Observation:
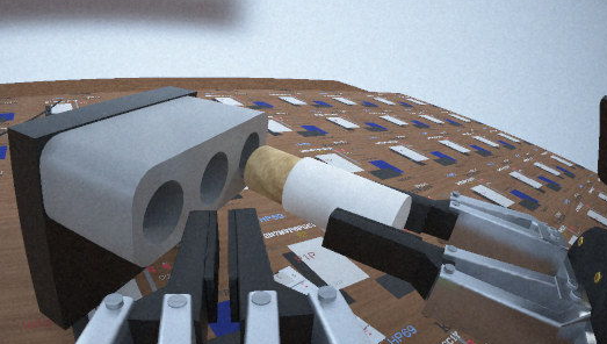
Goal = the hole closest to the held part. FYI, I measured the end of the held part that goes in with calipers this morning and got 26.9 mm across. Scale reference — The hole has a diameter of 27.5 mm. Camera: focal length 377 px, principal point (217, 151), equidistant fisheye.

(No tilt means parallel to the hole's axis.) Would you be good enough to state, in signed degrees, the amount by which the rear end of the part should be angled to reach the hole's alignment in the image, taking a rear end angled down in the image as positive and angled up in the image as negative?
-6°
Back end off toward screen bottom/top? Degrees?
Toward screen bottom, 6°
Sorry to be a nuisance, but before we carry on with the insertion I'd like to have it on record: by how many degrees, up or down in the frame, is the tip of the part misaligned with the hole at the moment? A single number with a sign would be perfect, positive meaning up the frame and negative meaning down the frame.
+6°
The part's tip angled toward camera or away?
away
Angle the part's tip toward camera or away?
toward
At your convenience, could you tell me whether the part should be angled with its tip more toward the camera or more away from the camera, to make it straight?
Toward
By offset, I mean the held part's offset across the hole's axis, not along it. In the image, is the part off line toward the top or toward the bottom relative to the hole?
Toward the bottom
